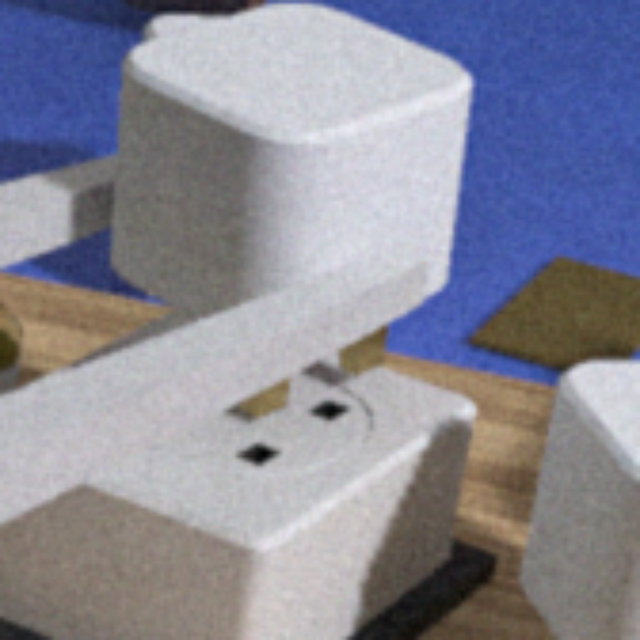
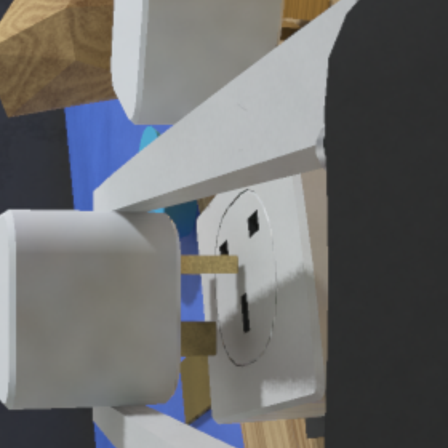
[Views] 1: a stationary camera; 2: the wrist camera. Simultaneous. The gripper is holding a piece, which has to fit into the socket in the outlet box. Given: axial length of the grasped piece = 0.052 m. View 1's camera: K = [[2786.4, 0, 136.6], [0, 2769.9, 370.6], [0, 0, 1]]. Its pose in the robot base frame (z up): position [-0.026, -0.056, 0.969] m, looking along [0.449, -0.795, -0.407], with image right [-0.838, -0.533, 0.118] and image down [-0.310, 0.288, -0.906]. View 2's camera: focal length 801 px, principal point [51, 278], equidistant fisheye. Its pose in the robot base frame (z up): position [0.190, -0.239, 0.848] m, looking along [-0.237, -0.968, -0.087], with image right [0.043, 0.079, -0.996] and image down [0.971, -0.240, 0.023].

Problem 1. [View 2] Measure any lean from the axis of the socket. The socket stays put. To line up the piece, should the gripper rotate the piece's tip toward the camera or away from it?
Rotate the tip 6° toward the camera.
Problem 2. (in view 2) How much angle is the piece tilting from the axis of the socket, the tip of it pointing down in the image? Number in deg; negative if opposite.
1
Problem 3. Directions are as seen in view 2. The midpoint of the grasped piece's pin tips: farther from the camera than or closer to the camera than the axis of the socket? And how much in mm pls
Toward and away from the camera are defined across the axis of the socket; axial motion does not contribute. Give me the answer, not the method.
Farther, 12.2 mm
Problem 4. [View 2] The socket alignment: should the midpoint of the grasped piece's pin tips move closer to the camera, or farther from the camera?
Closer
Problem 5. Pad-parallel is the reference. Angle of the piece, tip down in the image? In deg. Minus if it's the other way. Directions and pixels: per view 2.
0
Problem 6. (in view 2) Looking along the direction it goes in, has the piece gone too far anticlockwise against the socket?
No
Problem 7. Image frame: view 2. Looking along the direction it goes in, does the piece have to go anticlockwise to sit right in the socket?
Yes
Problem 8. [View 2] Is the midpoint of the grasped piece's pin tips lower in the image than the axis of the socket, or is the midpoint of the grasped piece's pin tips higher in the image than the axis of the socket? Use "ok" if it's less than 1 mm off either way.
Lower
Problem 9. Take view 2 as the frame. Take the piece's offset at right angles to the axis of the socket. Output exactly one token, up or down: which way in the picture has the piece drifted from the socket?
down
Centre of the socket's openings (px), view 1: [241, 412]
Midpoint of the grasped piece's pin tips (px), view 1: [269, 365]
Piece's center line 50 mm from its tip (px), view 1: [297, 73]
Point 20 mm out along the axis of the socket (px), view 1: [258, 293]
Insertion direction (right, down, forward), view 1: [-0.12, 0.91, 0.41]
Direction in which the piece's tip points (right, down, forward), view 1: [-0.06, 0.87, 0.49]
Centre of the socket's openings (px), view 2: [242, 280]
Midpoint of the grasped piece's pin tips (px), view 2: [214, 306]
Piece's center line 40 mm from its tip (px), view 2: [47, 307]
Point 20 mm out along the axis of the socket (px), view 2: [154, 282]
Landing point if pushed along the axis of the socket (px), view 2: [226, 305]
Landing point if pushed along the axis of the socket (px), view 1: [267, 381]
